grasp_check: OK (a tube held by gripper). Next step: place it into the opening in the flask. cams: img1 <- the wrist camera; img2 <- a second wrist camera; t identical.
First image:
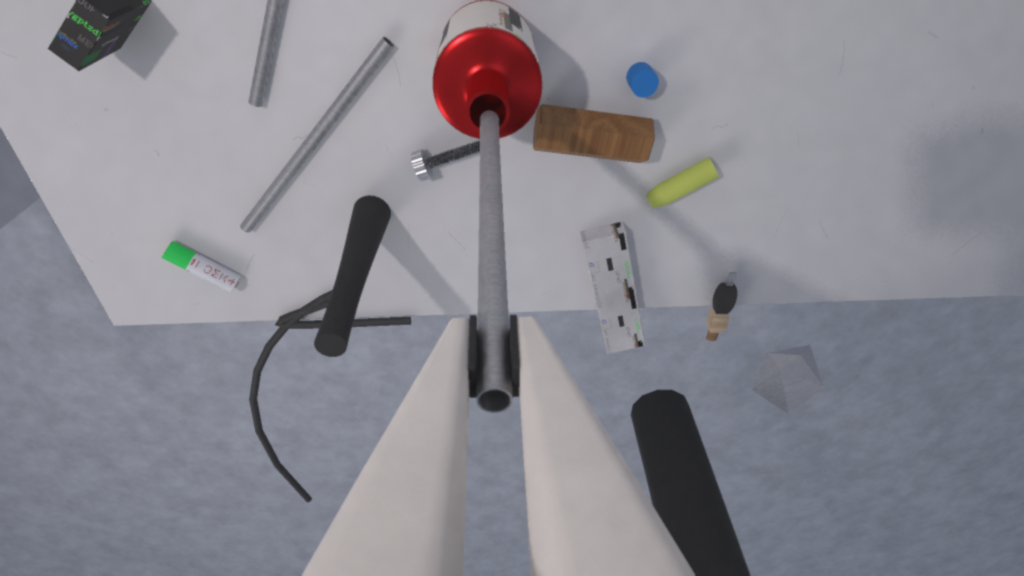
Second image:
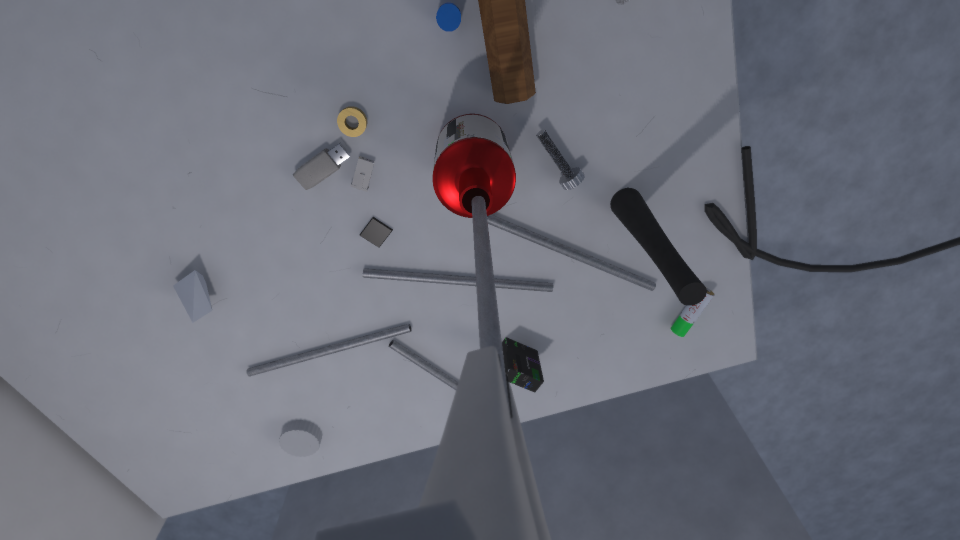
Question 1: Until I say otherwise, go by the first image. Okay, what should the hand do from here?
It's lined up and straight, so guide it straight in.
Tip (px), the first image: x=489, y=119
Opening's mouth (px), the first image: x=487, y=112
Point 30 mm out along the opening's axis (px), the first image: x=487, y=138
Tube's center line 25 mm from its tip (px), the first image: x=489, y=142
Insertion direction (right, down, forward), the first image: [-0.04, -0.61, 0.79]
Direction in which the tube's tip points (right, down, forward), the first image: [-0.04, -0.61, 0.79]
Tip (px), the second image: x=478, y=202
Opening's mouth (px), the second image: x=475, y=201
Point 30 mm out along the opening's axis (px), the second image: x=477, y=222
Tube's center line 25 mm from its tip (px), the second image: x=479, y=220
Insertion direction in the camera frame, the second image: [-0.04, -0.51, 0.86]
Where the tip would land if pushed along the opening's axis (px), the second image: x=478, y=199
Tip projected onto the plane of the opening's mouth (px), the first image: x=489, y=115
